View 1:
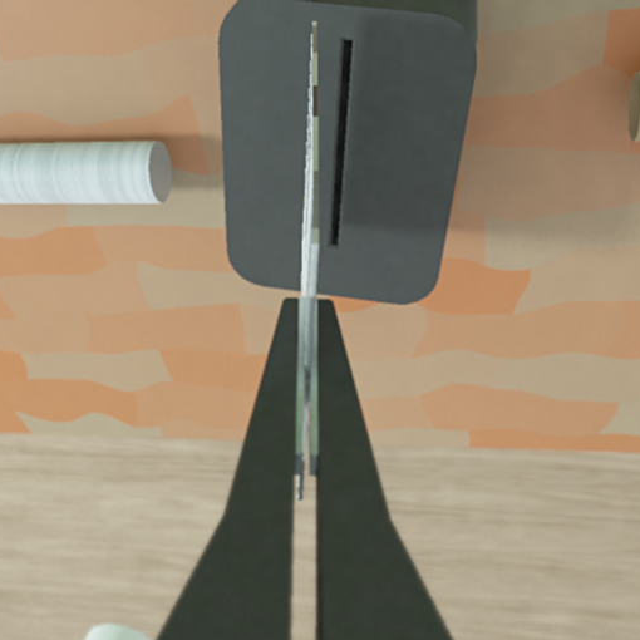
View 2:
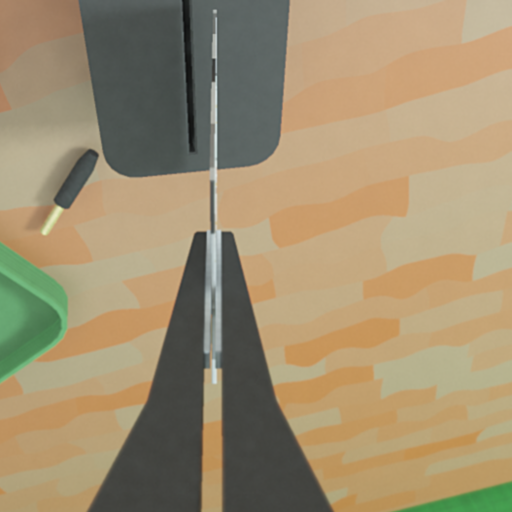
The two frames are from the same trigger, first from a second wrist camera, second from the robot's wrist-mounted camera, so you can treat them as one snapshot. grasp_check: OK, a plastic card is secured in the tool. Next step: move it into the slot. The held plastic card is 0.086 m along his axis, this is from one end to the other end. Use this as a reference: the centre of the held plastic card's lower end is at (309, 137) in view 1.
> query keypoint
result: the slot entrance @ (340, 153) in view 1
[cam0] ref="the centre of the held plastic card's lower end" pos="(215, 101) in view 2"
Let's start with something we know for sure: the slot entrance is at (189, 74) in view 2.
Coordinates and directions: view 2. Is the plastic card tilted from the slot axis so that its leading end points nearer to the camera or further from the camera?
further
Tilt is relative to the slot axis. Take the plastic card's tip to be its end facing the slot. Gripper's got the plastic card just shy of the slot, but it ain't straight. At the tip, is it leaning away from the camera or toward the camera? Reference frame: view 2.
Away
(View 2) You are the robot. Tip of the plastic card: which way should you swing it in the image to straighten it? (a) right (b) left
b
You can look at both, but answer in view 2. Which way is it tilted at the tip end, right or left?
right
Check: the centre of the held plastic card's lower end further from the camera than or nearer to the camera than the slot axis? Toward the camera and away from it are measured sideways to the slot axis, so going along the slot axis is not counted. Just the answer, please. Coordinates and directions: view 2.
further
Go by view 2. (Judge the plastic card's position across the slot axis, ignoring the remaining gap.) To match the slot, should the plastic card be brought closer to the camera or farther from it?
Closer
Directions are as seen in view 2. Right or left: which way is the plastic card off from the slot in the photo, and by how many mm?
Right, 4.9 mm
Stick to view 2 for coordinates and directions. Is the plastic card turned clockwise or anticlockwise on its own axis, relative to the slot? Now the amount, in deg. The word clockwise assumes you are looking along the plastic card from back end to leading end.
clockwise, 1°
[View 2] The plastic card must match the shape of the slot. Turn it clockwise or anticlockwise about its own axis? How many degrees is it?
anticlockwise, 1°
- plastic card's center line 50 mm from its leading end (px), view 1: (308, 257)
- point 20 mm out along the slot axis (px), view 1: (327, 192)
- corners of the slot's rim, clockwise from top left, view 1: (342, 41), (352, 42), (337, 246), (329, 245)
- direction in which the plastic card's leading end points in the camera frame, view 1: [0.00, -0.66, 0.76]
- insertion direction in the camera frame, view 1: [0.17, -0.63, 0.76]
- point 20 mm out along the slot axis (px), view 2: (198, 104)
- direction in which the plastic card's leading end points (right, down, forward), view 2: [0.00, -0.66, 0.76]
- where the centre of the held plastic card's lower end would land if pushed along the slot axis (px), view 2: (211, 92)
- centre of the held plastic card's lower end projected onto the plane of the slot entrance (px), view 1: (313, 126)
